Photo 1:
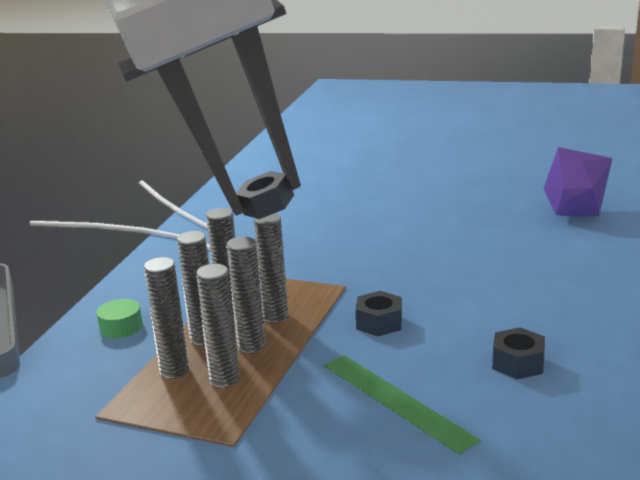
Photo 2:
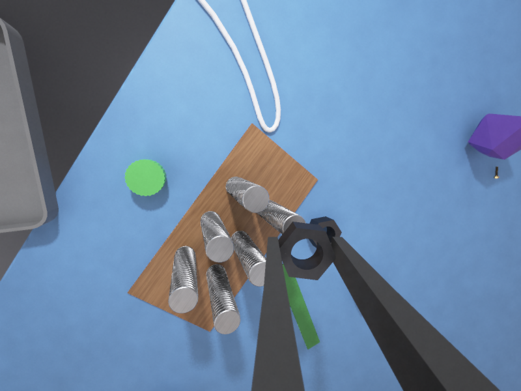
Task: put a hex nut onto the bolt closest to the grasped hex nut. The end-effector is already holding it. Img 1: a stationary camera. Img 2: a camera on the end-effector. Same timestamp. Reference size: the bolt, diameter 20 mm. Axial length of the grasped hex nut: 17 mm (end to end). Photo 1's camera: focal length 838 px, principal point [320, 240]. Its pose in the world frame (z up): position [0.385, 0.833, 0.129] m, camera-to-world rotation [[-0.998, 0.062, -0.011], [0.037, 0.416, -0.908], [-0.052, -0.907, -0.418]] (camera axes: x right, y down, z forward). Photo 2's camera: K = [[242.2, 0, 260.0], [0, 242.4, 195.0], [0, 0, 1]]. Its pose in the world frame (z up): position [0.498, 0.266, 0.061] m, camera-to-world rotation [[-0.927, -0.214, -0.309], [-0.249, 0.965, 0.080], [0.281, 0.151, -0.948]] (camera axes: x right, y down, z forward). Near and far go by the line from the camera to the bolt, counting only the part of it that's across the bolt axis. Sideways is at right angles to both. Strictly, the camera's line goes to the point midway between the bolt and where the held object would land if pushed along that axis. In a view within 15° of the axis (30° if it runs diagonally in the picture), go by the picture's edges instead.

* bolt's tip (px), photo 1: [267, 217]
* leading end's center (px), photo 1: [269, 205]
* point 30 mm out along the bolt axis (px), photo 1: [263, 176]
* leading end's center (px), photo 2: [302, 245]
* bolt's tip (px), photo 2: [294, 227]
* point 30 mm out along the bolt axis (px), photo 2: [315, 241]
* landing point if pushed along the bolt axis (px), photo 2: [295, 239]
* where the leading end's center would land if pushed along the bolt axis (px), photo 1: [270, 222]
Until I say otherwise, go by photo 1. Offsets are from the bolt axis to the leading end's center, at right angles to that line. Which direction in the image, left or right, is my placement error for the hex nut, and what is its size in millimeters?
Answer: Right, 2.3 mm
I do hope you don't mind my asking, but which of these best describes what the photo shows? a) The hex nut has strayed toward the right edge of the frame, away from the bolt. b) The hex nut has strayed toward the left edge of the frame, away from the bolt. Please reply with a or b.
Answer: a
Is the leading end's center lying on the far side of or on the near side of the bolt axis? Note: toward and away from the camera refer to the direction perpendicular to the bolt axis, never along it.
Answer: near side
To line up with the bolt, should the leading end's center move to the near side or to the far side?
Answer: far side
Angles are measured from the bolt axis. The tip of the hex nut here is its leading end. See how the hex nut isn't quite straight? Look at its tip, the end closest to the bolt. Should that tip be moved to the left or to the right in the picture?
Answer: Left
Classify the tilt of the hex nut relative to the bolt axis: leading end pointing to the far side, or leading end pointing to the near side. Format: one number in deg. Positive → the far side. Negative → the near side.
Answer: 2
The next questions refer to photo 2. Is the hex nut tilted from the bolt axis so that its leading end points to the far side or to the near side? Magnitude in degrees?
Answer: far side, 14 degrees
